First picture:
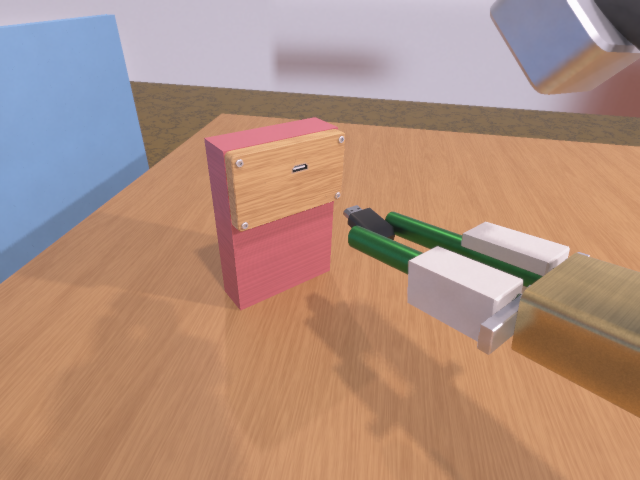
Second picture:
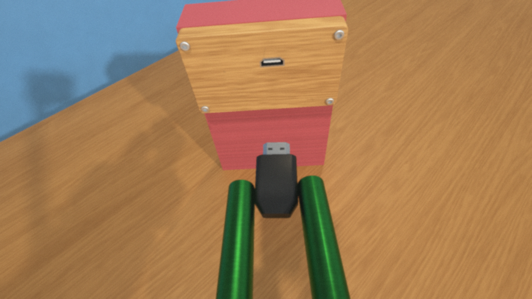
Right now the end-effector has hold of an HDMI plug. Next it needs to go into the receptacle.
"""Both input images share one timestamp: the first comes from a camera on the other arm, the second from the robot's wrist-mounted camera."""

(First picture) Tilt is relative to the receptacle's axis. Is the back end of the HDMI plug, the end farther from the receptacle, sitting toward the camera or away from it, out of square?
Away from it

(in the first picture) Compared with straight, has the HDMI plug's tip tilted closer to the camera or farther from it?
Closer to the camera.

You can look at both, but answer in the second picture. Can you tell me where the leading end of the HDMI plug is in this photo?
[276, 144]

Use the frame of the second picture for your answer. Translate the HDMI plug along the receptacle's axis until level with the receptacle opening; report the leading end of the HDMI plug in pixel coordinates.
[272, 72]

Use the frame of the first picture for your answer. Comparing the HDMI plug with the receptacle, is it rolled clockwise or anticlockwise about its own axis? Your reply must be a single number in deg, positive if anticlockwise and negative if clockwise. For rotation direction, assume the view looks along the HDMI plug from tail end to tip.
-0.2

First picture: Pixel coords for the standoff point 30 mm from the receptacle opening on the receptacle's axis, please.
[322, 181]

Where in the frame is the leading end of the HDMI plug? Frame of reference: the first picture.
[350, 209]

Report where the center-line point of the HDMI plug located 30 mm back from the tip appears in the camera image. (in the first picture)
[378, 232]

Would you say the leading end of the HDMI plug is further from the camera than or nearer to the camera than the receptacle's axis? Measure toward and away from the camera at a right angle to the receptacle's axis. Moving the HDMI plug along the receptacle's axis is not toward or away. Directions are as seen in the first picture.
Further

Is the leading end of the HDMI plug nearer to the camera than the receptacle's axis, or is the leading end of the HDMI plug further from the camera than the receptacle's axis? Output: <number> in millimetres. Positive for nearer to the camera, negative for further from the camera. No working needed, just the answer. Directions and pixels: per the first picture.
-5.2

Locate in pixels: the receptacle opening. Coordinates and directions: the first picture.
[300, 167]

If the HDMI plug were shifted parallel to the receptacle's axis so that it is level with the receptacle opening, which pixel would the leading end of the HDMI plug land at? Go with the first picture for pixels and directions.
[300, 177]

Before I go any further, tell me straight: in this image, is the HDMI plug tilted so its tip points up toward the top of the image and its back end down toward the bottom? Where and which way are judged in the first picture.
Yes

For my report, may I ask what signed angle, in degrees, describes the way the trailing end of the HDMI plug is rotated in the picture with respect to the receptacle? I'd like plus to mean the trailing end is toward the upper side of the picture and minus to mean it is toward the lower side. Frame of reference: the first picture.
-7.4°

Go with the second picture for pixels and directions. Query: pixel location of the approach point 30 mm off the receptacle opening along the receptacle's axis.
[273, 91]

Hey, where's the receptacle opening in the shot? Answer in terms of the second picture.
[272, 62]

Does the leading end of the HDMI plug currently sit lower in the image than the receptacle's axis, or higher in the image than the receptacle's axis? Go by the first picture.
Lower

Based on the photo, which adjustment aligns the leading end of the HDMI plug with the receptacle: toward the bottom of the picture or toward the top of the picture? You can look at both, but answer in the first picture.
Up

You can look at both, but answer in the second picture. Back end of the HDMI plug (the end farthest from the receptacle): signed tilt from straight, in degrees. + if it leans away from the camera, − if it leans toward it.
7.4°

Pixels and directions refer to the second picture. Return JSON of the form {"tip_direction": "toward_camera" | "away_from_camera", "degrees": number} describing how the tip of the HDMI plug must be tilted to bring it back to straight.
{"tip_direction": "away_from_camera", "degrees": 7.4}
